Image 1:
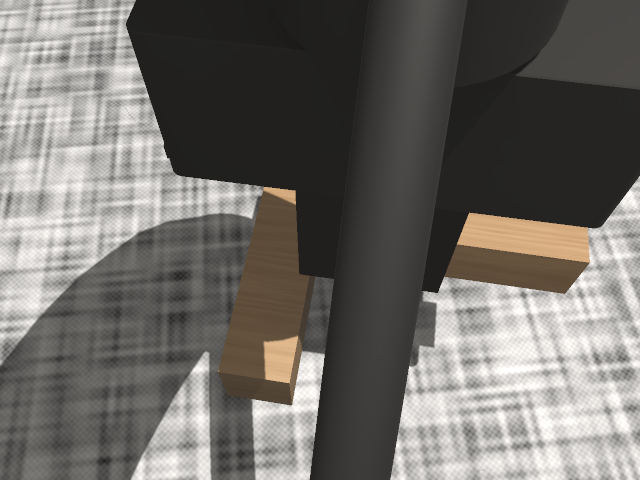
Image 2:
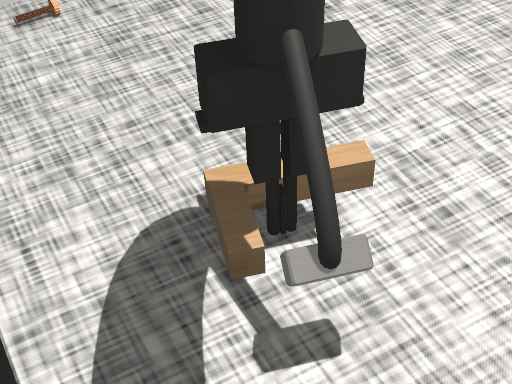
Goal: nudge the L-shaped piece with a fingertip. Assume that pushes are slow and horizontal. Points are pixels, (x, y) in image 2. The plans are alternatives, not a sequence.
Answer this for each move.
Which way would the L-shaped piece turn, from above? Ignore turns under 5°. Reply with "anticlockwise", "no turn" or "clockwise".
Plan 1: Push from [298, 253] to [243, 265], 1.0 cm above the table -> clockwise
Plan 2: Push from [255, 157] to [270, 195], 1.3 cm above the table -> no turn
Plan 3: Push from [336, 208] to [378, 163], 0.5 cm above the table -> anticlockwise
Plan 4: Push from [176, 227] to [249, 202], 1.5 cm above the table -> no turn
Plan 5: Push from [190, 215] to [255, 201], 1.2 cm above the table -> no turn
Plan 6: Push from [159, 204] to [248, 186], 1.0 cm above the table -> clockwise
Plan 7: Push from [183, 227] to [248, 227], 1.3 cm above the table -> anticlockwise
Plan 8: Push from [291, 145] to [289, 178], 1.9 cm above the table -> clockwise
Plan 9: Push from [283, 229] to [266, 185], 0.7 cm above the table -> no turn
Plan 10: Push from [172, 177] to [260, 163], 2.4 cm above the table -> clockwise
